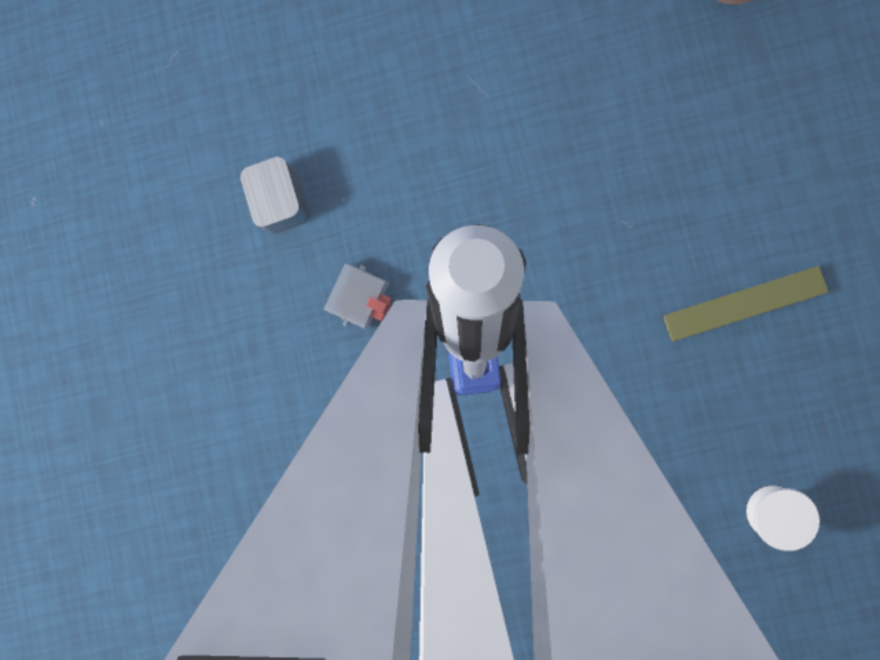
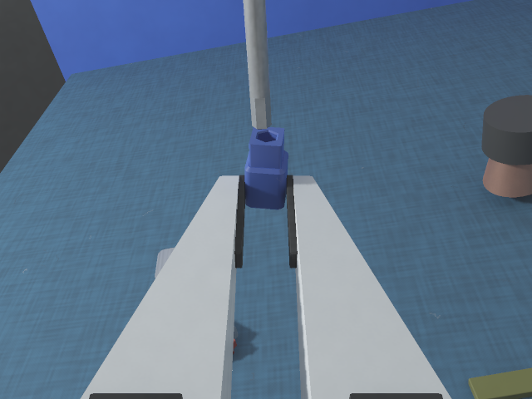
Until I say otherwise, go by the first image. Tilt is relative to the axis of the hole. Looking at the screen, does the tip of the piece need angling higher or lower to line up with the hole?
Higher
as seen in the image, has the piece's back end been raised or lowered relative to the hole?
it's been raised.
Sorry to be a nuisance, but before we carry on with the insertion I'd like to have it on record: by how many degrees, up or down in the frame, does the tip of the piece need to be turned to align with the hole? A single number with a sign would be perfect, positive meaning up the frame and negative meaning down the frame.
+5°
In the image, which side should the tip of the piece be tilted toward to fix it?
Left
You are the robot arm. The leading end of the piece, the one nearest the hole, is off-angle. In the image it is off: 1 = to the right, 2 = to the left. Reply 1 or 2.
1
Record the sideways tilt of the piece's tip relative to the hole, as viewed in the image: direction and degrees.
Right, 5°
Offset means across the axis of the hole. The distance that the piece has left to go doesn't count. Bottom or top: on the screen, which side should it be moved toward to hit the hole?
top
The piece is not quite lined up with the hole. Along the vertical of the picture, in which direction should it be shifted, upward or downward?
Upward
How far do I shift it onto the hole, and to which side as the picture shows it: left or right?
1 mm to the right
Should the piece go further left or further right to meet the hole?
right
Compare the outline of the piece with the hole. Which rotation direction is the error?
Clockwise
